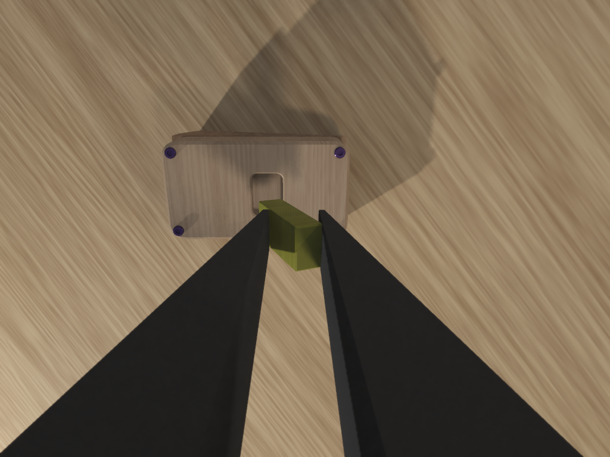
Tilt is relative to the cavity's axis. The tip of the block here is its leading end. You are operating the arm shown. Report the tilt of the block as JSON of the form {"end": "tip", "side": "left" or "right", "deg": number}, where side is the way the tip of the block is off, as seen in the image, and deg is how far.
{"end": "tip", "side": "left", "deg": 24}
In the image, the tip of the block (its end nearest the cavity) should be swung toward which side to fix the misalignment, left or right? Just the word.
right
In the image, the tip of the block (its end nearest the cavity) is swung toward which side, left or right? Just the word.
left
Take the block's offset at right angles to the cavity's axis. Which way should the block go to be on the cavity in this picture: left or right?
left
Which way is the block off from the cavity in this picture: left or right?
right
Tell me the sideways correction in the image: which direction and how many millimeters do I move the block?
Left, 3 mm
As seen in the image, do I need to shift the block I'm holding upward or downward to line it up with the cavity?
upward
